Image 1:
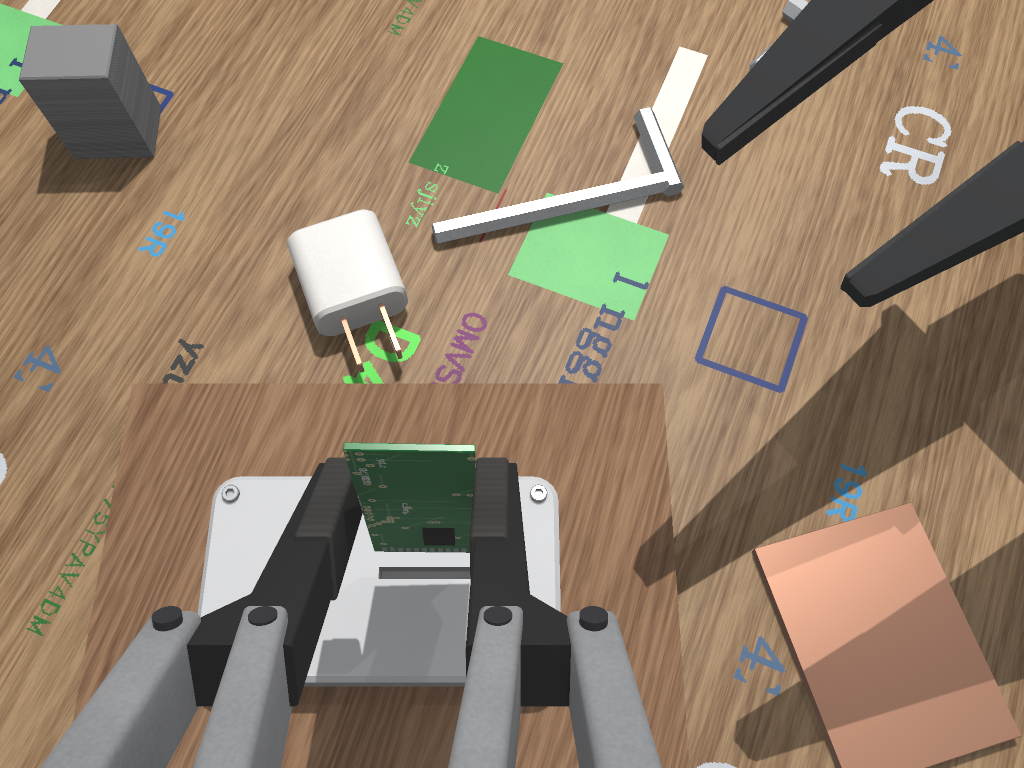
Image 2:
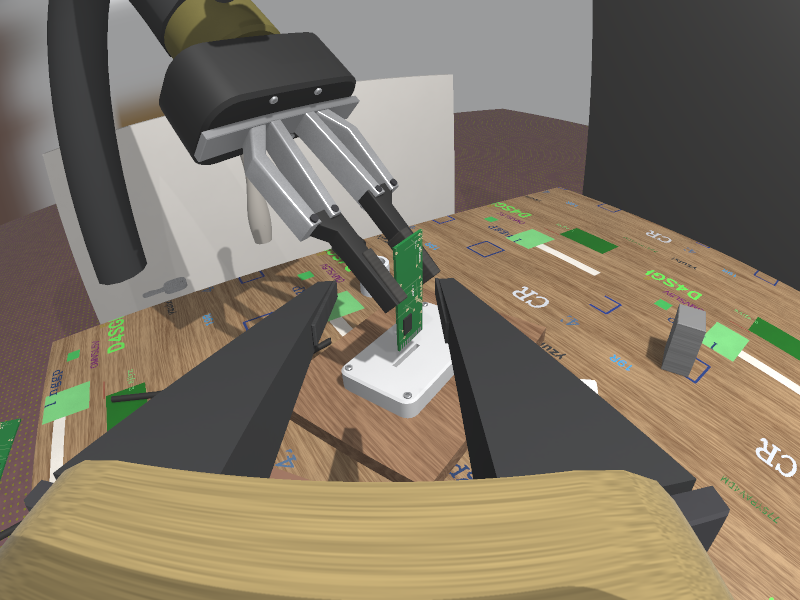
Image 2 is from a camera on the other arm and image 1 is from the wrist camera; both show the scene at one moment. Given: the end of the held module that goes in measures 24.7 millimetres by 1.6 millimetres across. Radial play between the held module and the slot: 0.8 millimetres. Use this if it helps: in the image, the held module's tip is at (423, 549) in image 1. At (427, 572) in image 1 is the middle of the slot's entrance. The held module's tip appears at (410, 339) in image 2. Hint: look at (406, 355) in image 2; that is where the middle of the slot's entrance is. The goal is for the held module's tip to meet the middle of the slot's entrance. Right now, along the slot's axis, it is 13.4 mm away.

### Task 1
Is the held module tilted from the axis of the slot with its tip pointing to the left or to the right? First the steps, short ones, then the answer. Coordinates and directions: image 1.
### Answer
Tip at (423, 549)
50 mm back along its center line: (414, 482)
If it were straight, that would be at (401, 495)
The difference has a component of 12.1 px to the right
At about 4.86 px/mm, that's 12.1 / 4.86 = 2.5 mm
Its top leans asin(2.5 / 50) = 3° that way, so its tip points to the left
So: Left
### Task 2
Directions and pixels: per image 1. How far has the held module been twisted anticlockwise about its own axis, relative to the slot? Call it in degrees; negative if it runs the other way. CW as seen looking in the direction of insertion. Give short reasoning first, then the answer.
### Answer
Across its tip, its midline runs from (374, 548) to (471, 549)
Matched to the slot, that would run from (374, 548) to (471, 549)
So it's rolled about 0°
So: 0
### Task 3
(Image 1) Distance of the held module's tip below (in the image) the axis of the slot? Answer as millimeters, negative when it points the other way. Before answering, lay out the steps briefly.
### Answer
Tip at (423, 549), slot at (427, 572)
Gap along the axis ≈ 13.4 mm
Pushed straight in, it lands at (427, 560)
Its miss has a component of 12.4 px toward the top of the picture
Scale that way ≈ 3.72 px/mm
Offset = 12.4 / 3.72 = 3.3 mm
So: -3.3
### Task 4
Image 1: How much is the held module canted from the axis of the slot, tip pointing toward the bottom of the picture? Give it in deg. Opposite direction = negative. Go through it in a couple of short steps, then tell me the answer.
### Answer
Tip at (423, 549)
50 mm back along its center line: (414, 482)
If it were straight, that would be at (401, 495)
The difference has a component of 12.5 px toward the top of the picture
At about 4.69 px/mm, that's 12.5 / 4.69 = 2.7 mm
Its top leans asin(2.7 / 50) = 3° that way, so its tip points toward the bottom of the picture
So: 3
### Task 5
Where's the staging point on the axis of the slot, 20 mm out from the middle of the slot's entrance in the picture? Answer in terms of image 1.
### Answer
(420, 556)
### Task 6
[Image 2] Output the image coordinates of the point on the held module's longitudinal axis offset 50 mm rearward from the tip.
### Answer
(408, 270)
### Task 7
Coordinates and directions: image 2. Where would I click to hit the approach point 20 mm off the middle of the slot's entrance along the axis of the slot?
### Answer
(405, 329)
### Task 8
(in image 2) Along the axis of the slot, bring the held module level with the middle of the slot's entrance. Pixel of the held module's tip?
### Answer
(411, 356)
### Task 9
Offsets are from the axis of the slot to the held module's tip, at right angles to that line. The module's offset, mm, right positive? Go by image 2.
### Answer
2.7 mm
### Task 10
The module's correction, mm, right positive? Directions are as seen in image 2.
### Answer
-2.7 mm
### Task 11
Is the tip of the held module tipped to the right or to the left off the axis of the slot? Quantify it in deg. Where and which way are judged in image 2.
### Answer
Left, 1°
